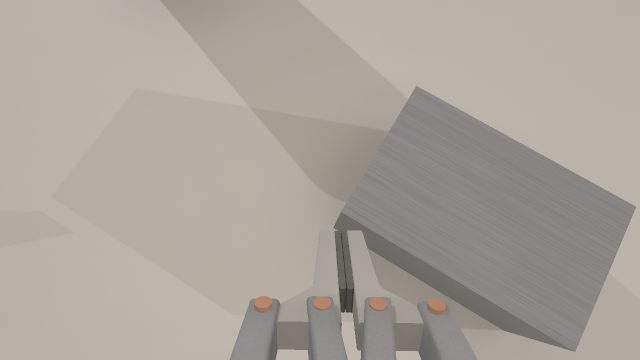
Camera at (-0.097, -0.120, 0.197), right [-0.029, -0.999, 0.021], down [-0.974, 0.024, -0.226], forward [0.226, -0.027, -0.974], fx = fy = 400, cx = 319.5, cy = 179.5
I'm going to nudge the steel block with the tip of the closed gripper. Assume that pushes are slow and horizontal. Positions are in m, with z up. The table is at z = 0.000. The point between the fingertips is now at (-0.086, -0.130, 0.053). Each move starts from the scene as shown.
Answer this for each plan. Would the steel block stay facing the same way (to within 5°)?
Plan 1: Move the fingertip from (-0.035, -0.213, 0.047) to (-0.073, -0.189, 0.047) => Yes
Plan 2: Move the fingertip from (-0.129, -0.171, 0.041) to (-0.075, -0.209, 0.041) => No
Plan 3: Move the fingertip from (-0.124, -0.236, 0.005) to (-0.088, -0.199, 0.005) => Yes
